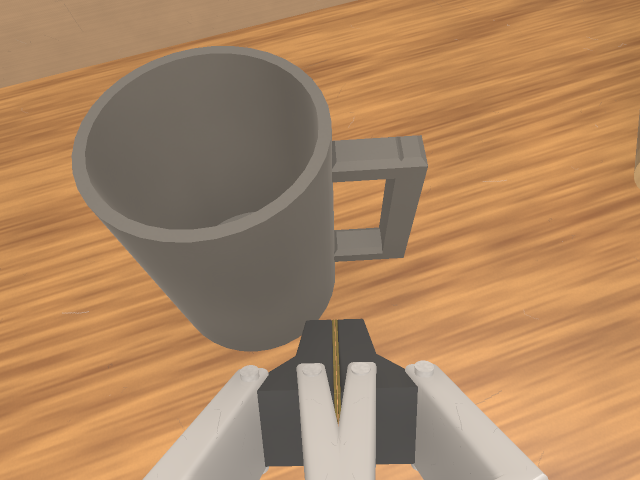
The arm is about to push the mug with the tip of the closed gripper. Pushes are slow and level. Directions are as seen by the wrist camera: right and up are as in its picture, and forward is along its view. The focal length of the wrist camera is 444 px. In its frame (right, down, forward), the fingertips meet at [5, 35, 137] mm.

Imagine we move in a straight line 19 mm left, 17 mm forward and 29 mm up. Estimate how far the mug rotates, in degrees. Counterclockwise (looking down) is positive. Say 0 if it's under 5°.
0

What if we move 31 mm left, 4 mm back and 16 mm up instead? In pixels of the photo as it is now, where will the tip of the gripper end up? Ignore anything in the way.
[232, 303]

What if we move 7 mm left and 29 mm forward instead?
[313, 332]
